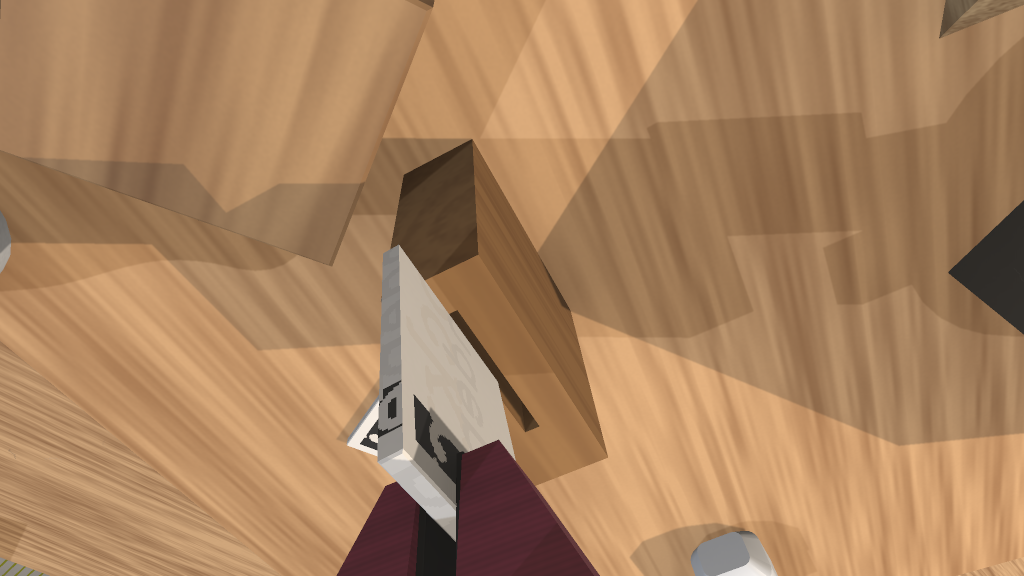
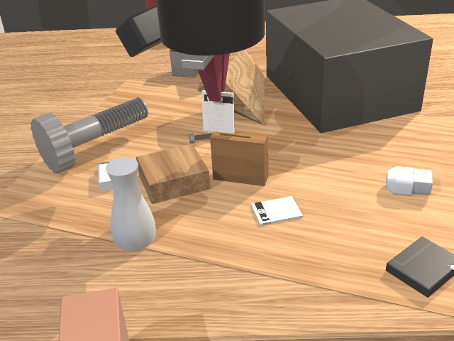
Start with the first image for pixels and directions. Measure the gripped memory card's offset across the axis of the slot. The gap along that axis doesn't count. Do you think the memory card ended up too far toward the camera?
Yes
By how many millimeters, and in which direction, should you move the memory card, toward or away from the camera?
11 mm away from the camera
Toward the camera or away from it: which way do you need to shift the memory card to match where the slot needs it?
Away
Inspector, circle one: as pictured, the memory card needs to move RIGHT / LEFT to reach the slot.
Right
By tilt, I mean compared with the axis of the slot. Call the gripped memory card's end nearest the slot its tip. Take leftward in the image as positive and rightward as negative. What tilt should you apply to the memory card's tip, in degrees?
-5°
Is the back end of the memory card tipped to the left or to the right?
right
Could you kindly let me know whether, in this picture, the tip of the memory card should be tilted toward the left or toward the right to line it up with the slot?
The tip should be tilted toward the right.
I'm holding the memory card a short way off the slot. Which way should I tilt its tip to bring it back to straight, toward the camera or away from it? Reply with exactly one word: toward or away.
toward
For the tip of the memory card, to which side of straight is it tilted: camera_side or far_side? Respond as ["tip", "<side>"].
["tip", "far_side"]
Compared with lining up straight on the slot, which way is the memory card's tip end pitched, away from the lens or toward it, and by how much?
Away from the lens, 3°
